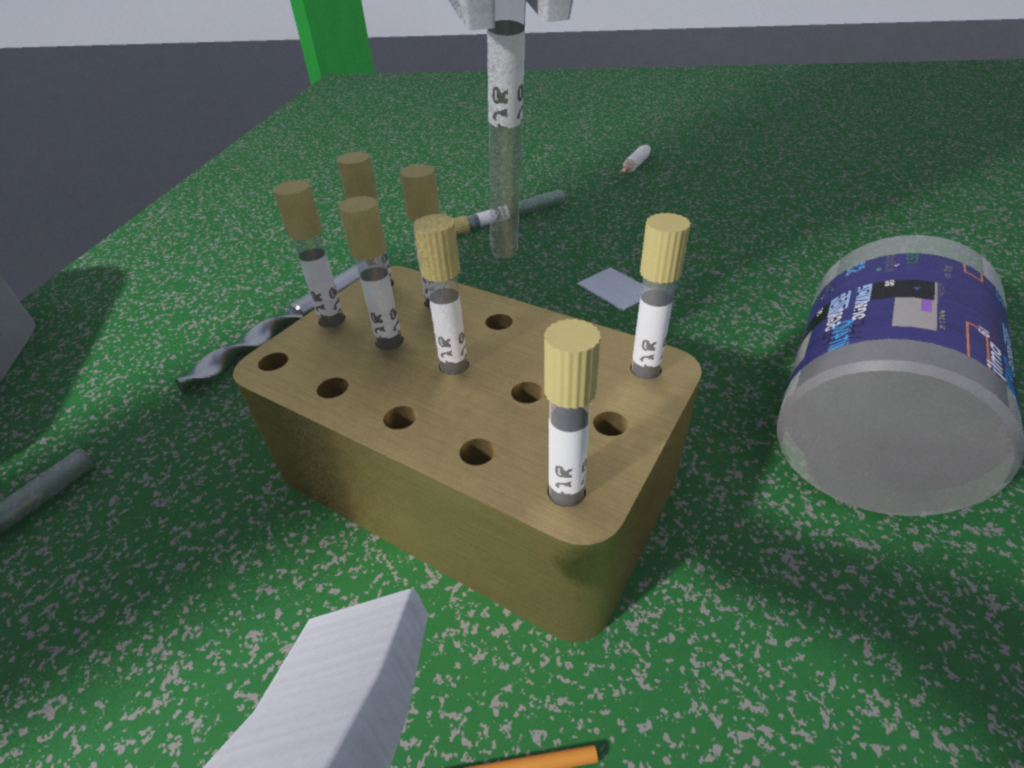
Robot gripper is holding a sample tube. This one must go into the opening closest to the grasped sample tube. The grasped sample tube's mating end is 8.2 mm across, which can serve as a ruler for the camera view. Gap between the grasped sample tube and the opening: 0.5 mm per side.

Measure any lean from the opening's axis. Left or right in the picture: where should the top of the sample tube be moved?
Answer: Left

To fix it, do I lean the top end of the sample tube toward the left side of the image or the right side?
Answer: Left side

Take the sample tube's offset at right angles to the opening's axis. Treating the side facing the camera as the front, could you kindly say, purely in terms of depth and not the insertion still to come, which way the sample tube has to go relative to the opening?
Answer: Toward the front

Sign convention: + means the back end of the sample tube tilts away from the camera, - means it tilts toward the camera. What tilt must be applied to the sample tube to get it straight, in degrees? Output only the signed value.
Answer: +11

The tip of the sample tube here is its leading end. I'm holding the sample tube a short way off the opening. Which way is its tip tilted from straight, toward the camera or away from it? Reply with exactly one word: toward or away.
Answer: away

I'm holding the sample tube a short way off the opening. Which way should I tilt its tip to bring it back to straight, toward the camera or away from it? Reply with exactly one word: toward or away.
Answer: toward

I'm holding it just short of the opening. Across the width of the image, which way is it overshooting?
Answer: To the right.
